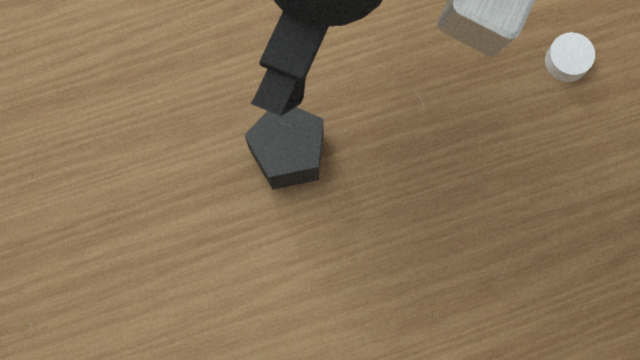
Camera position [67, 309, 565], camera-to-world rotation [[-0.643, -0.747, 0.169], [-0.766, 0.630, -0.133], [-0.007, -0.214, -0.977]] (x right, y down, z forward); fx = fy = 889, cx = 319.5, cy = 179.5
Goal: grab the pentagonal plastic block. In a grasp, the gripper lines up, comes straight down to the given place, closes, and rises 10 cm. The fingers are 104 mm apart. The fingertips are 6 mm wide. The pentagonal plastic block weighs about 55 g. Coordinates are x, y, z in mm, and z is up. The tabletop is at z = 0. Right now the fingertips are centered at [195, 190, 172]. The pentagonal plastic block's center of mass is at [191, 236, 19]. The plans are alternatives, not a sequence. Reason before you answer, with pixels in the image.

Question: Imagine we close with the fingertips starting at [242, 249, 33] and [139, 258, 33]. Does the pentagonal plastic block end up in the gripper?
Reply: Open fingertips: [219, 92] and [313, 227]
Their height above the table: 33 mm
Way in: clear.
The fingers overlap it by 4 mm from their tips.
Width at the pads: 34 mm
Once gripped, the pads press on it about 20° from head-on.
Weight: about 55 g
Center of mass: [287, 146], 17 mm horizontally from the middle of where it's gripped
The pads can hold that.
Answer: Yes.

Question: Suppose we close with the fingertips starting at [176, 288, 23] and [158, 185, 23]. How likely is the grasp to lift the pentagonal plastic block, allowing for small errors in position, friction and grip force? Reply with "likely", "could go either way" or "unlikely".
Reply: Open fingertips: [238, 214] and [382, 132]
Their height above the table: 23 mm
Way in: clear.
The fingers overlap it by 15 mm from their tips.
They meet a corner or a slope.
That's too steep for friction to hold.
Answer: unlikely

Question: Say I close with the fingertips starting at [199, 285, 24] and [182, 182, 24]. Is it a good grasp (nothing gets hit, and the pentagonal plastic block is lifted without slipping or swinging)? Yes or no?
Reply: Open fingertips: [219, 182] and [361, 101]
Their height above the table: 24 mm
Way in: clear.
The fingers overlap it by 14 mm from their tips.
Width at the pads: 46 mm
Once gripped, the pads press on it head-on.
Weight: about 55 g
Center of mass: [287, 146], 4 mm horizontally from the middle of where it's gripped
The pads can hold that.
Answer: Yes
